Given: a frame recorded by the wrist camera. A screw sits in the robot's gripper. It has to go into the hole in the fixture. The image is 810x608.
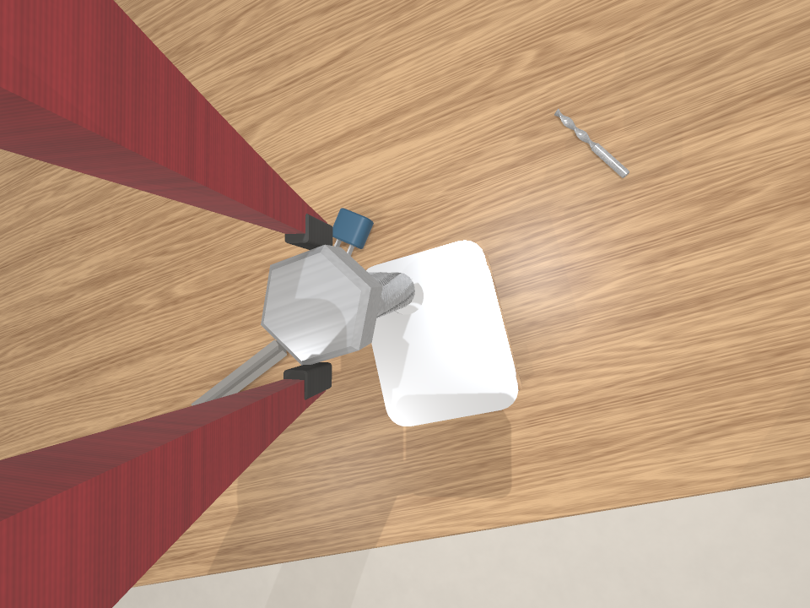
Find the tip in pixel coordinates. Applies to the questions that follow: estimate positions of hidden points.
[397, 290]

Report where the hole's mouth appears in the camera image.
[405, 296]

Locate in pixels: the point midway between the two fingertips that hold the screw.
[322, 306]

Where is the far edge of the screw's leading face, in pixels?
[382, 285]

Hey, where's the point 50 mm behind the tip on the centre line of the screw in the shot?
[370, 295]

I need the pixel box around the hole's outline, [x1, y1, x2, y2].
[388, 278, 423, 314]

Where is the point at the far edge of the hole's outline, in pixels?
[389, 291]

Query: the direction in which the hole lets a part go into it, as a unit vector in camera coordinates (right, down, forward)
[0.26, 0.05, 0.97]

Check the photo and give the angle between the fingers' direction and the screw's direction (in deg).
5°

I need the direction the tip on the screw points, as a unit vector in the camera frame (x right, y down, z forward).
[0.21, -0.08, 0.97]

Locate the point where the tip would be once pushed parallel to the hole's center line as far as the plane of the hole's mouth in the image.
[404, 292]

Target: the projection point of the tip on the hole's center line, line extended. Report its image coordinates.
[399, 294]

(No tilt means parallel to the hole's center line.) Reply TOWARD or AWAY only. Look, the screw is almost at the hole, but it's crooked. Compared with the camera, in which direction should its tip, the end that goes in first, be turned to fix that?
TOWARD

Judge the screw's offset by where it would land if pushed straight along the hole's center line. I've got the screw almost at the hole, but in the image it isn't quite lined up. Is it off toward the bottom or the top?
top

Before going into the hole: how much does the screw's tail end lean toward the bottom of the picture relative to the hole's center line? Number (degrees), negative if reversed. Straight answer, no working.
7

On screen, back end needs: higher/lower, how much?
Higher, 7°

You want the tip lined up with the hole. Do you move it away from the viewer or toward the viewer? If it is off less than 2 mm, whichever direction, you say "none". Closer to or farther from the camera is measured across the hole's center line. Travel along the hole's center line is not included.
none

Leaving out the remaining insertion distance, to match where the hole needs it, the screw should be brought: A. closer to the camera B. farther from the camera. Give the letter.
A
